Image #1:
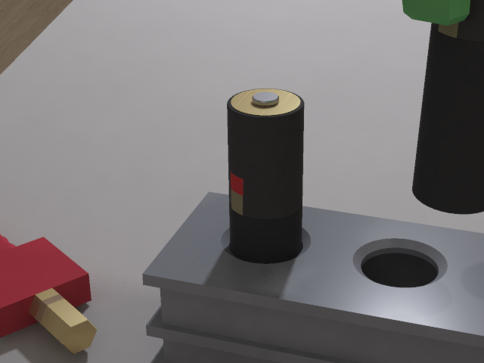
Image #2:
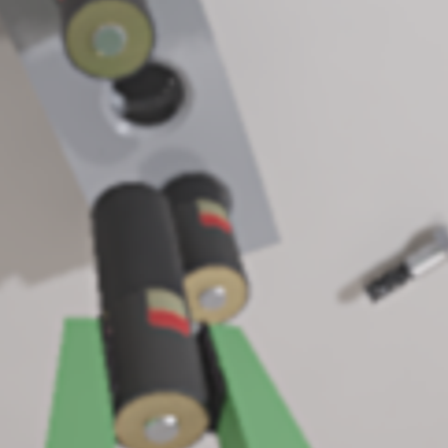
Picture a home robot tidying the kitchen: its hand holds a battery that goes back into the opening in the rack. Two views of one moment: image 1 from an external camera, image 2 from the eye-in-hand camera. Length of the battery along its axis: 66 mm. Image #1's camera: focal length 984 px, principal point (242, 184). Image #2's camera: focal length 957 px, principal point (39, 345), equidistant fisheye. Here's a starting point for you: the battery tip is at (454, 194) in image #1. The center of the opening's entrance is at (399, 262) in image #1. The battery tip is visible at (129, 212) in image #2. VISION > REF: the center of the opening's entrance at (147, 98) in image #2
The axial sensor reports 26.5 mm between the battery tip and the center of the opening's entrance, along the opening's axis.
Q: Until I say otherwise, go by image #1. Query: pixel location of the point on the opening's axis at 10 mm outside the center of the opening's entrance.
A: (402, 226)
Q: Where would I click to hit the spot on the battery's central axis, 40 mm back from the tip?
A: (479, 17)
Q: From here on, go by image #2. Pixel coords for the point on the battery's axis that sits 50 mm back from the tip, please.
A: (152, 366)
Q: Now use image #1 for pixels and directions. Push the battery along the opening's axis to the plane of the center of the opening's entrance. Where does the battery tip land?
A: (444, 296)
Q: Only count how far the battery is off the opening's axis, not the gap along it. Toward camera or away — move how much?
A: 13.3 mm away from the camera.
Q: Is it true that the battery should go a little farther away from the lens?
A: Yes
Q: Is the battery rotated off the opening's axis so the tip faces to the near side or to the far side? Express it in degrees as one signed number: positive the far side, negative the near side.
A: +1
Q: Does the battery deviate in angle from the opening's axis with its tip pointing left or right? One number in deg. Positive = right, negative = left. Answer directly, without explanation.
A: -2
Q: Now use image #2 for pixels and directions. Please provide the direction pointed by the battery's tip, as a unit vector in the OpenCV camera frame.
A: [-0.02, -0.69, 0.73]
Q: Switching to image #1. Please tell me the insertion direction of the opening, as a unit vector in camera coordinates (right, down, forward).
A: [0.01, 0.89, 0.46]
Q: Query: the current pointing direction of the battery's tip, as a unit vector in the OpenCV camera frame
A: [-0.02, 0.88, 0.48]
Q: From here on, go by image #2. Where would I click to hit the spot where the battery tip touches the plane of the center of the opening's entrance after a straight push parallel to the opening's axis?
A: (120, 155)
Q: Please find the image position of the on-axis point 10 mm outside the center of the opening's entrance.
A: (152, 117)
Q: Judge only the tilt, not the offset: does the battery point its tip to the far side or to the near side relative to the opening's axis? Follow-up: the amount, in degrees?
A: Near side, 2 degrees
